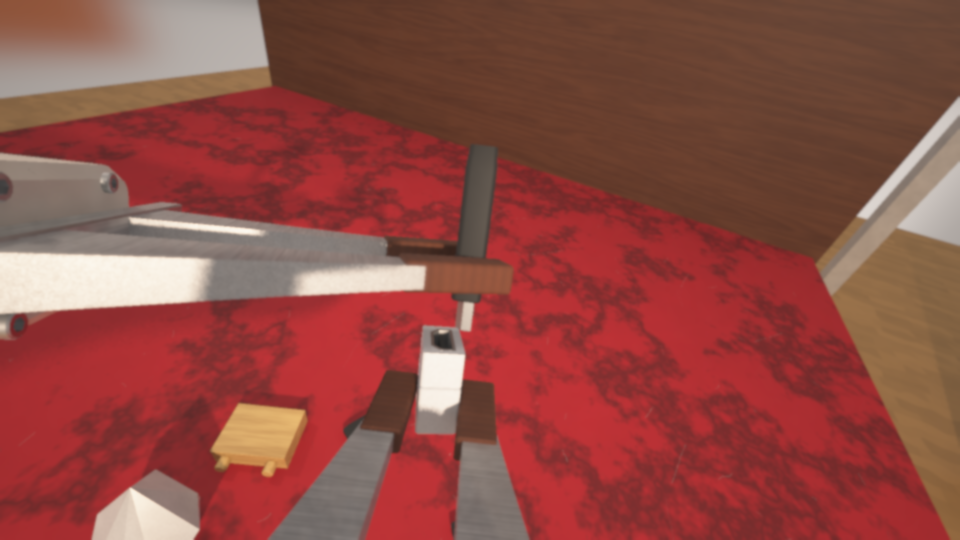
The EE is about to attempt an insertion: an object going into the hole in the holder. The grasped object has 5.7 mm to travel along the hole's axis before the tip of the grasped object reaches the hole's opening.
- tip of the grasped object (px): (464, 322)
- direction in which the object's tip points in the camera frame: [-0.12, 0.97, 0.19]
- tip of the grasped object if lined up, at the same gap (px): (444, 321)
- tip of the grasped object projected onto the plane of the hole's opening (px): (461, 340)

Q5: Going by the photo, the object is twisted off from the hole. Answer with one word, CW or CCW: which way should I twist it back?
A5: CCW

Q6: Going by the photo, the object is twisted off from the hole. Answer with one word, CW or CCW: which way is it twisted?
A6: CW

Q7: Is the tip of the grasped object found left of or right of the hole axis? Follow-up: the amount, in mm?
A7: right, 5.9 mm

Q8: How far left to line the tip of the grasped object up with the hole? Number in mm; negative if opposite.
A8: 5.9
